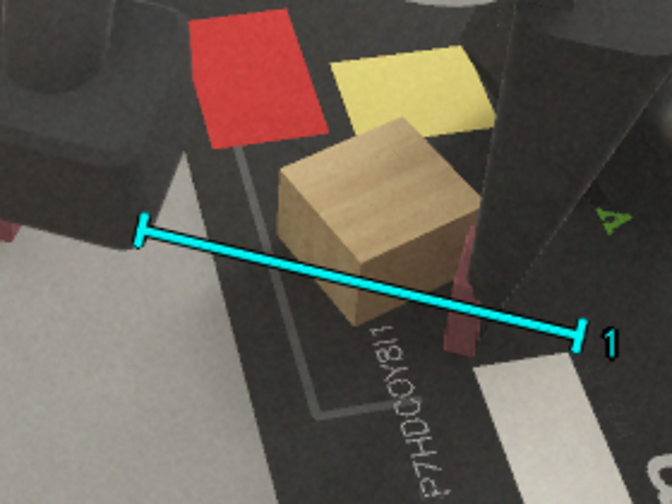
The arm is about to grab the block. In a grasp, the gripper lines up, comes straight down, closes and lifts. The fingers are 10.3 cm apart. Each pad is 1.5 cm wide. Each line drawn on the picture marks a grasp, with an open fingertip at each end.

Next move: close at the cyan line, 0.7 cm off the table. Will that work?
No
